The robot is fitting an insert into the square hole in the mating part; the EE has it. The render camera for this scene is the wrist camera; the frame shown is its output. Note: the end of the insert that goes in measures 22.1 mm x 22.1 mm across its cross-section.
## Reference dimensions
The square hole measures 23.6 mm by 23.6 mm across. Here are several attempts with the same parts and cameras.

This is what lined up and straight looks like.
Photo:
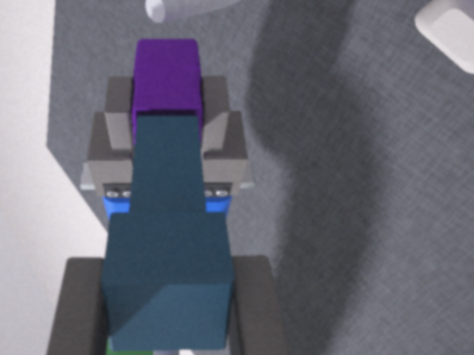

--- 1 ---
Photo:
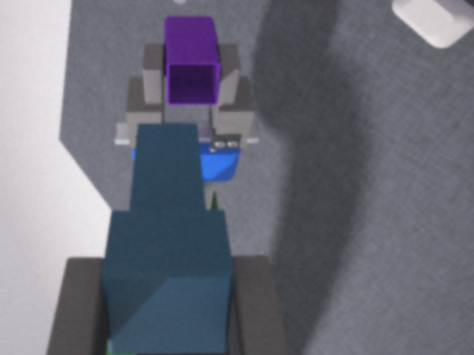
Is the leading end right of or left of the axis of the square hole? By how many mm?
Left, 12.4 mm
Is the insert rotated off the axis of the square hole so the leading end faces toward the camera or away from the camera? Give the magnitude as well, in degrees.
Away, 3°
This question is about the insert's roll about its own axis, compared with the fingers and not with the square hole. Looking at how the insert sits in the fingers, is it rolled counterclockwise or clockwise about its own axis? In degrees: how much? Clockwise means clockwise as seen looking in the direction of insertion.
0°
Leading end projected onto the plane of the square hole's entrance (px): [167, 73]

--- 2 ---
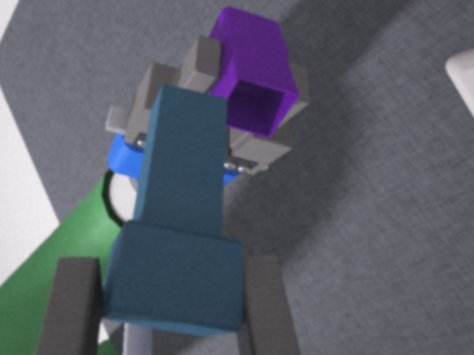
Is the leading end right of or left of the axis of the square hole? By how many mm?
Left, 24.4 mm
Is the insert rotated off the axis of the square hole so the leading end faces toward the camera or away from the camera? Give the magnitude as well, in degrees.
Toward, 16°
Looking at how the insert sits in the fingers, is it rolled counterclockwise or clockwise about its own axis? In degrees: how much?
Clockwise, 13°
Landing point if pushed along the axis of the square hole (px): [186, 84]

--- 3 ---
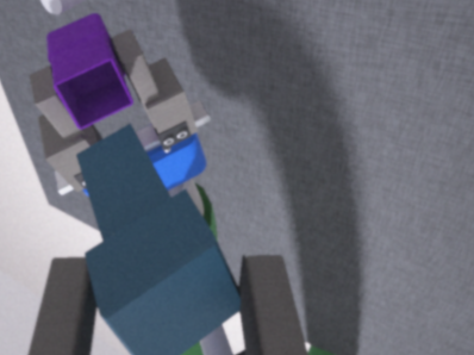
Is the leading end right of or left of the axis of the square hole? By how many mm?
Right, 1.5 mm
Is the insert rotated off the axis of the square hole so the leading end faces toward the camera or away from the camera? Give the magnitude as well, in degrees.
Away, 1°
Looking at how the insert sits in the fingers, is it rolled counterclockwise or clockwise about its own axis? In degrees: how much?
Counterclockwise, 21°
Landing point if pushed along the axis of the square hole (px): [105, 119]

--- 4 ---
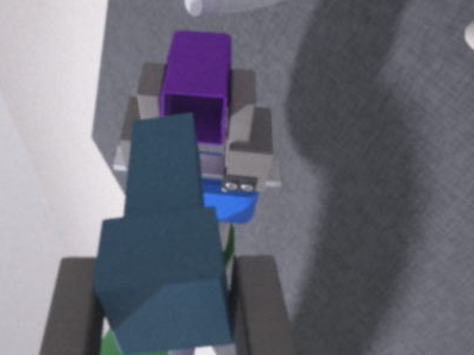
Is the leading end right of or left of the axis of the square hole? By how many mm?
Left, 8.6 mm
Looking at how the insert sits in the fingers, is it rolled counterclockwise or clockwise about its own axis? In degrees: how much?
Counterclockwise, 9°
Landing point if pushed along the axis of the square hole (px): [171, 116]
